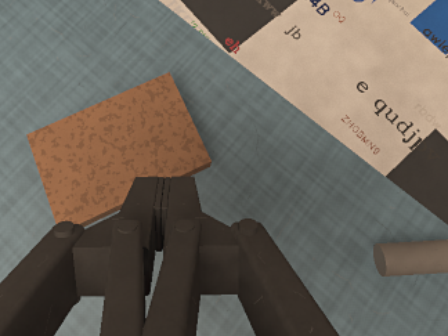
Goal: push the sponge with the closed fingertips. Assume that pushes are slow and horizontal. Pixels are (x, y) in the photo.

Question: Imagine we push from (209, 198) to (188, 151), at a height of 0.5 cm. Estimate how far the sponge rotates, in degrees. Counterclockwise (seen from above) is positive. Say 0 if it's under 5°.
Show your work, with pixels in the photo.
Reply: In the photo, it goes mostly up.
The center of mass is at (121, 151).
The push's line passes right of the center of mass.
Pushing up, right of the center of mass, turns it counterclockwise.
Answer: 17
